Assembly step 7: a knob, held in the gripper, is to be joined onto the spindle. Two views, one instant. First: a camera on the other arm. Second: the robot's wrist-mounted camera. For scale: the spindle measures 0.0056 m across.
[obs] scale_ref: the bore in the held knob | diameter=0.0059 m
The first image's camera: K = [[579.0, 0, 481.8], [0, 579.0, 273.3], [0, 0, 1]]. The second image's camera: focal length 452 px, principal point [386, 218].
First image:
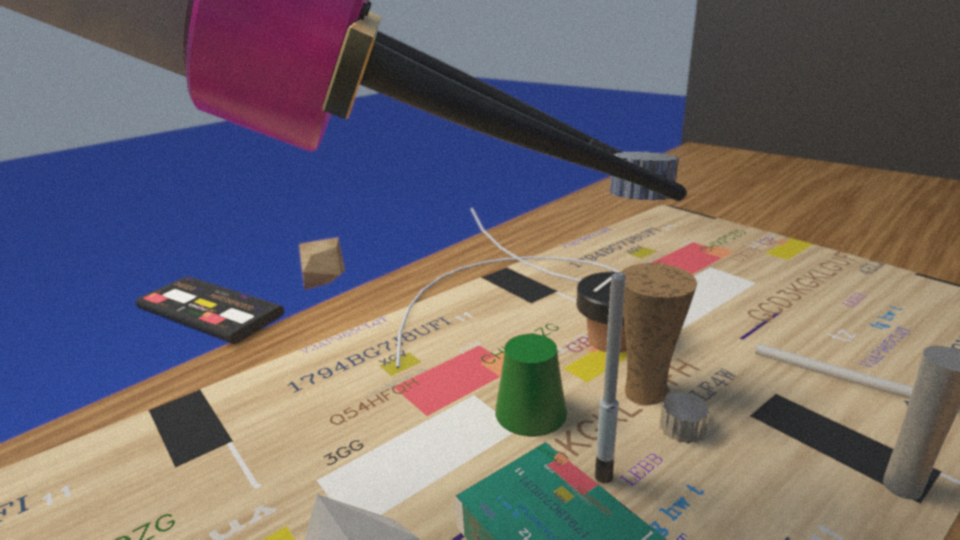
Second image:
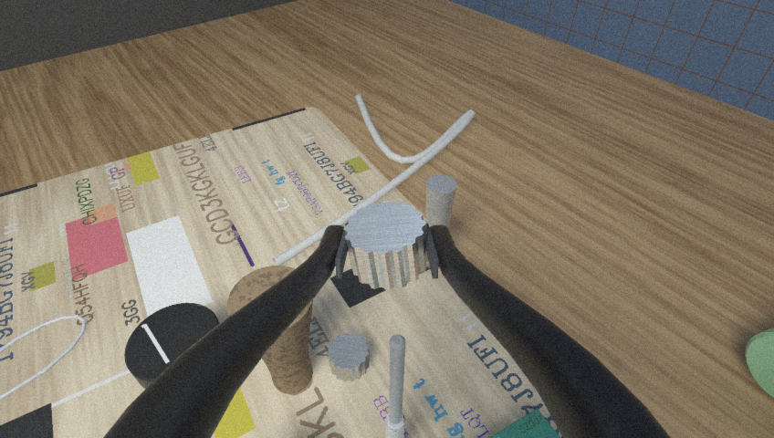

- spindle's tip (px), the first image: [618, 274]
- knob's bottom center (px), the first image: [641, 194]
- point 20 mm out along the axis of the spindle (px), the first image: [622, 226]
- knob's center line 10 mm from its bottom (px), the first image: [644, 167]
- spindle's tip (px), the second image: [397, 339]
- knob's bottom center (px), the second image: [389, 261]
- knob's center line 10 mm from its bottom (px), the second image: [386, 236]
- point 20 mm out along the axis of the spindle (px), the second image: [398, 304]
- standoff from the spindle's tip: 31.5 mm
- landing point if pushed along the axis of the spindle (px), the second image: [389, 320]
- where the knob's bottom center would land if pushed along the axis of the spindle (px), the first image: [634, 269]
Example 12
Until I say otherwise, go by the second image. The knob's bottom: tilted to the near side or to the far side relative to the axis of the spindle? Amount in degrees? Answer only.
near side, 4°
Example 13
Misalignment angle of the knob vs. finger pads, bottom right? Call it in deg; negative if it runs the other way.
6
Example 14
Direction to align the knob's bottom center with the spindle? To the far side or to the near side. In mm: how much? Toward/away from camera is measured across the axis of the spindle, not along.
near side, 7.6 mm
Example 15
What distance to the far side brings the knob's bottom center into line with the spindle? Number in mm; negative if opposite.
-7.6
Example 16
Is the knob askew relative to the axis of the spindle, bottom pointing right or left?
right
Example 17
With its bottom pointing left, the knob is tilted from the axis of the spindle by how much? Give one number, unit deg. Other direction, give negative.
-6
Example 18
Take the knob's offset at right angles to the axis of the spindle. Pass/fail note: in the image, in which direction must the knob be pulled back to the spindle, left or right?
Right
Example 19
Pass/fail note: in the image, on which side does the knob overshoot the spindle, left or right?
Left
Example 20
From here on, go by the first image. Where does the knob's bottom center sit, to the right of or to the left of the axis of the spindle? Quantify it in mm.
right, 6.0 mm
